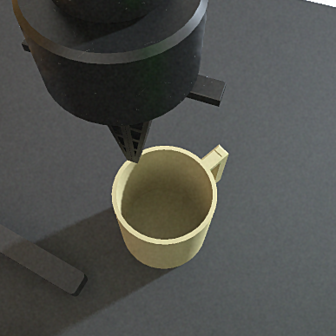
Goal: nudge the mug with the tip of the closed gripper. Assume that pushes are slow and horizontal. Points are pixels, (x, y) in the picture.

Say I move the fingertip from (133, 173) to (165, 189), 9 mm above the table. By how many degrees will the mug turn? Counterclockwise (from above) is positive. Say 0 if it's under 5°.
-27
